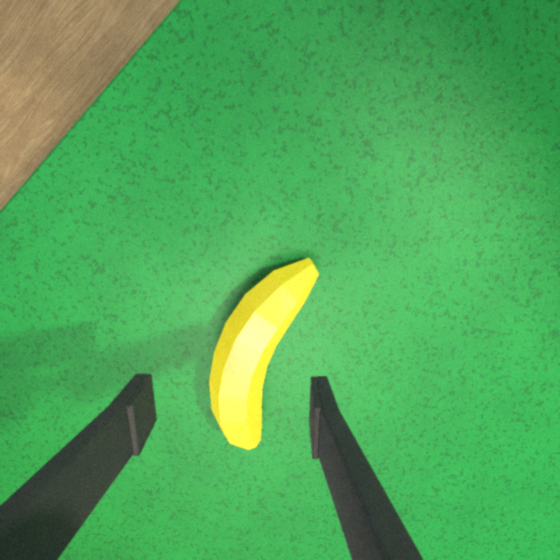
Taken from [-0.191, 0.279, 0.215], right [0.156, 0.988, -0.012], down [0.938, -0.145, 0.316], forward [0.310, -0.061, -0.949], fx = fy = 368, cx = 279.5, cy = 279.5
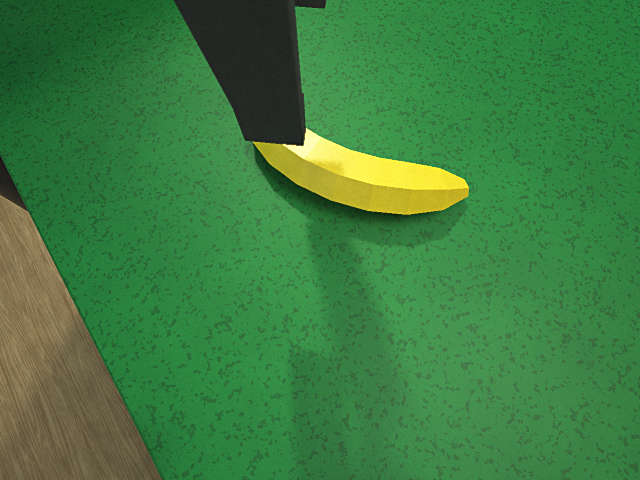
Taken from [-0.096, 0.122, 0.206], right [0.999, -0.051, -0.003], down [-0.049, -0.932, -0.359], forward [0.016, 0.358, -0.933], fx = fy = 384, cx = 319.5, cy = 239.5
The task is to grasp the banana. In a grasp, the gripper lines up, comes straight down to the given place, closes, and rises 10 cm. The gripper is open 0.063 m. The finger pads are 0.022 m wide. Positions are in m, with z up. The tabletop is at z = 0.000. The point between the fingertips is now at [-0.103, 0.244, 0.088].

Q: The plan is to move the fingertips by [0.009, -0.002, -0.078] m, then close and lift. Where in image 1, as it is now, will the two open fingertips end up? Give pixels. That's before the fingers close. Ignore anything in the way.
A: [197, 332] and [300, 333]

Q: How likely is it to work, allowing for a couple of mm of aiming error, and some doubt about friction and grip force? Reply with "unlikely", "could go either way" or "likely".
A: likely

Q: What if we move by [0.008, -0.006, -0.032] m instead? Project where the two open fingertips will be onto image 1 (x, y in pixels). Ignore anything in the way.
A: [168, 371] and [295, 373]

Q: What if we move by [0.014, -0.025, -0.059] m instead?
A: [152, 359] and [262, 360]

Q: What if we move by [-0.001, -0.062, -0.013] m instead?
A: [31, 395] and [170, 397]

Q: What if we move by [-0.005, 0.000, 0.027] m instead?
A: [122, 434] and [312, 437]
